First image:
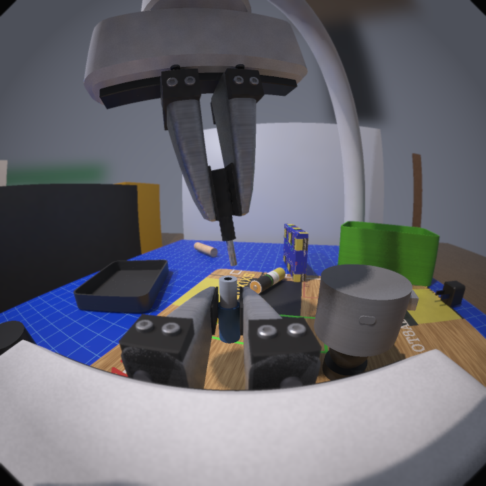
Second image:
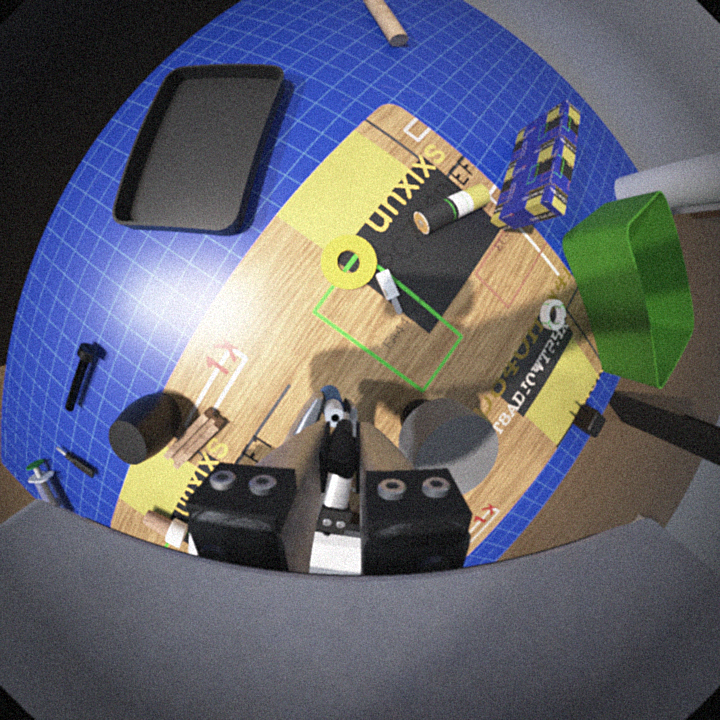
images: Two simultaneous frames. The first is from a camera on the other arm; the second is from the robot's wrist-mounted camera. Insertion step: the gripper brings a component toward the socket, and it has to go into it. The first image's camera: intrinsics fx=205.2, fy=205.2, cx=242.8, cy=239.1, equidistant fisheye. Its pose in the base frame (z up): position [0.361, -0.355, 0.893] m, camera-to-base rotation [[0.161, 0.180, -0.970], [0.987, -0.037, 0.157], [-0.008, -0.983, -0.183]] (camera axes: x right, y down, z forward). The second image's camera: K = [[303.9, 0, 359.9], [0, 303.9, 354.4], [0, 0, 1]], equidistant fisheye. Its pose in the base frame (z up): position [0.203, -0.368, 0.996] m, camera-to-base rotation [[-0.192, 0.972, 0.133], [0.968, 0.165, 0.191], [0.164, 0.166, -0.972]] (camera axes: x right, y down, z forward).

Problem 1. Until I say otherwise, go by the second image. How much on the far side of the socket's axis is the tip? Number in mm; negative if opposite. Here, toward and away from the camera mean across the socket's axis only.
-2
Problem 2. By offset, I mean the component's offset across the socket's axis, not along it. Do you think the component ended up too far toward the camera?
Yes
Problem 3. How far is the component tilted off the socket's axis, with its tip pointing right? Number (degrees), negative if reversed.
9
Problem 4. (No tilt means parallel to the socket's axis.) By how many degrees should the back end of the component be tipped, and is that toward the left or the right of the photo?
9°, toward the right.
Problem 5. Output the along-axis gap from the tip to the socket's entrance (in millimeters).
6 mm
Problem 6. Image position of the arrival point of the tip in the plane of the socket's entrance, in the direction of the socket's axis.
[344, 411]
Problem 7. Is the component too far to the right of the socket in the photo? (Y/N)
Y
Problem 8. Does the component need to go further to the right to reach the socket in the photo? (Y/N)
N
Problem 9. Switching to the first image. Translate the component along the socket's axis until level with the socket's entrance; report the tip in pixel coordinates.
[234, 275]
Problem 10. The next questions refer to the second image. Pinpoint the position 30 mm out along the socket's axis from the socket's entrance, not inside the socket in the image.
[342, 444]
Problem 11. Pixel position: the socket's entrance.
[335, 418]
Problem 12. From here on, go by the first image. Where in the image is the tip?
[233, 264]
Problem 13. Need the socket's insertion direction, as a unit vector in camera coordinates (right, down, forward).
[0.00, 0.98, 0.19]
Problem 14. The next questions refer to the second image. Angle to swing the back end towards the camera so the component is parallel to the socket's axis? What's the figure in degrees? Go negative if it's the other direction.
-4
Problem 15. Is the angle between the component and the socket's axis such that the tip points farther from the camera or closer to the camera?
farther
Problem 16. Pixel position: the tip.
[345, 415]
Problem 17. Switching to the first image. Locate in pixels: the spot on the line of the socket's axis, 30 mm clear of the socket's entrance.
[227, 223]
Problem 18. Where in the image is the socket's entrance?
[228, 278]
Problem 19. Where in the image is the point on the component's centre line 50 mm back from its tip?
[217, 174]
